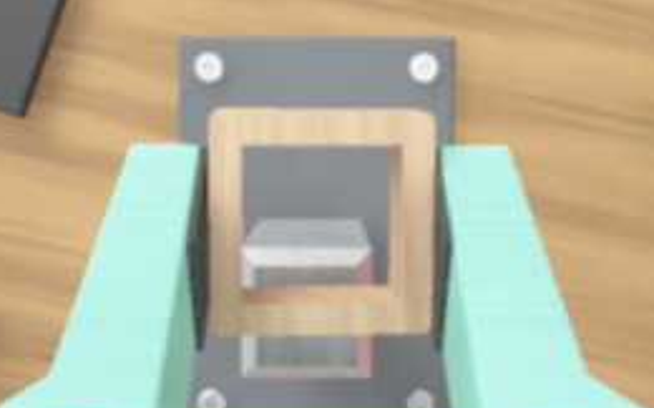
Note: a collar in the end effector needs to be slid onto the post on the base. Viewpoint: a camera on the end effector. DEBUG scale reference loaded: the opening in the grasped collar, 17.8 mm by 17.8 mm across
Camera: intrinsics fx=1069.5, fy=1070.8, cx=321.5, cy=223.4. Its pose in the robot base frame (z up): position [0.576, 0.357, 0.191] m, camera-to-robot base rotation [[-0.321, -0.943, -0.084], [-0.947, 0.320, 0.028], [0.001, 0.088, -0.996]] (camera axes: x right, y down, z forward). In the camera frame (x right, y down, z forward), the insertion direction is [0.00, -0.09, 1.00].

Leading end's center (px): (316, 213)
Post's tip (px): (305, 316)
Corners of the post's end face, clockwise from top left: (254, 265), (357, 265), (356, 366), (254, 366)
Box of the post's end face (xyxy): [254, 265, 357, 366]
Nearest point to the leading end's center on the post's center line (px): (304, 330)
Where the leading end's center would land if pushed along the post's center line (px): (316, 207)
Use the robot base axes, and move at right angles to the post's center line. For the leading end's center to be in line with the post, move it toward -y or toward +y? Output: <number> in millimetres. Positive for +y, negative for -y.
6
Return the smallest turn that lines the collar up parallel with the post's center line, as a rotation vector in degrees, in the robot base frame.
[-3, 4, 0]
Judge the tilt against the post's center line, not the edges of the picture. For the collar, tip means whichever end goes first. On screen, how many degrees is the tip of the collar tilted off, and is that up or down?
3.3°, up
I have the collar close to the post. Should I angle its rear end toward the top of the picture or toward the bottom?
Top
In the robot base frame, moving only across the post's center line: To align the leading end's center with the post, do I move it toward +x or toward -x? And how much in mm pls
13 mm -x
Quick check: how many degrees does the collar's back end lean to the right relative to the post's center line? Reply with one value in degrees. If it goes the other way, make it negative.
4.1
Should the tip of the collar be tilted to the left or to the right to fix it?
The tip should be tilted to the right.
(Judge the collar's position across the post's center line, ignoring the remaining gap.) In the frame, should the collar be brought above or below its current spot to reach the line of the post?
Below
